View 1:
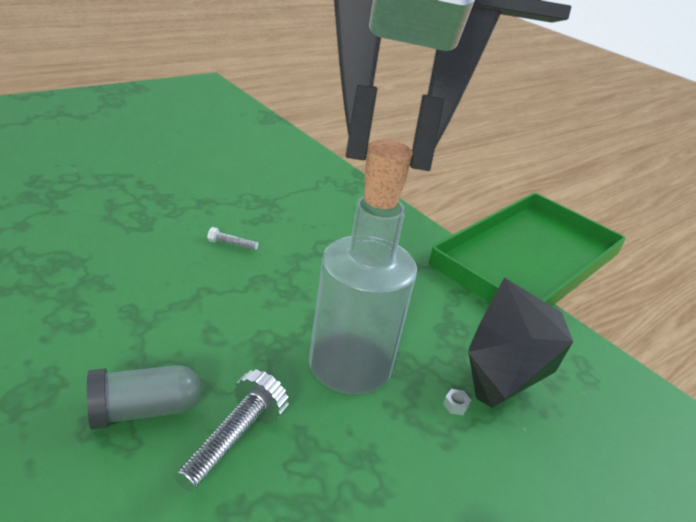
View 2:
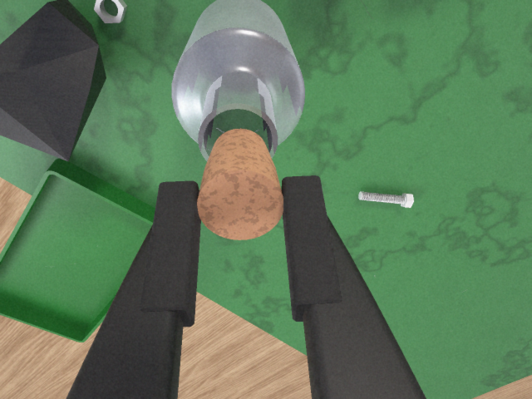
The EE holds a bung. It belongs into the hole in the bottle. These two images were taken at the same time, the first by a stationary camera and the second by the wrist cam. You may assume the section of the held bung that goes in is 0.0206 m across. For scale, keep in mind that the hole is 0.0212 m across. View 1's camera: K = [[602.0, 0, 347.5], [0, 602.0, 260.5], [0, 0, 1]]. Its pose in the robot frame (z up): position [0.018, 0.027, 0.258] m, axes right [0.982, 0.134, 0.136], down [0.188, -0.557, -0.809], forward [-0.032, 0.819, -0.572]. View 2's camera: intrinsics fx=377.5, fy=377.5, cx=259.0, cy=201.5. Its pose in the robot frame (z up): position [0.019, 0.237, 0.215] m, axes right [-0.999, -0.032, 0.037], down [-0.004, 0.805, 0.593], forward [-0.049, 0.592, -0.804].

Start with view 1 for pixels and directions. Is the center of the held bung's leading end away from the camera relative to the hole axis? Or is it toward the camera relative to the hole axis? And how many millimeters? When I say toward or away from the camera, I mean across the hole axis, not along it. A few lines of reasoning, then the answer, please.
View 1: leading end at [381, 200], hole at [381, 206]
View 2: leading end at [240, 153], hole at [238, 141]
Let g be the gap along the axis, d the offset away from view 1's camera, and s the offset to the right in view 1
s ≈ -0.6 mm
In view 1 it looks 3.0 mm out along the axis: 0.87 g + 0.49 d = 3.0
In view 2 it looks 3.7 mm out along the axis: 0.46 g + 0.89 d + 0.01 s = 3.7
Solving: g = 1.6 mm, d = 3.4 mm
Answer: Away, 3.4 mm
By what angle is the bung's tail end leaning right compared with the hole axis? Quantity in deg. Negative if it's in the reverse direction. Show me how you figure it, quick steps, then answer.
Leading end at [381, 200]
20 mm back along its center line: [387, 164]
If it were straight, that would be at [387, 164]
The difference has a component of 0.4 px left
At about 2.06 px/mm, that's 0.4 / 2.06 = 0.2 mm
Its tail end leans asin(0.2 / 20) = 1° that way, so its leading end points right
Answer: -1
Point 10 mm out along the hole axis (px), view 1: [384, 188]
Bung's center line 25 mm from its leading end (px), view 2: [240, 200]
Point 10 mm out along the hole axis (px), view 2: [237, 157]
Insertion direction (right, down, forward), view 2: [-0.04, -0.59, 0.80]
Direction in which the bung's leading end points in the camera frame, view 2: [-0.05, -0.58, 0.81]
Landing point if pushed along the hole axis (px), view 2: [240, 151]
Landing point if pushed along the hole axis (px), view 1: [380, 202]
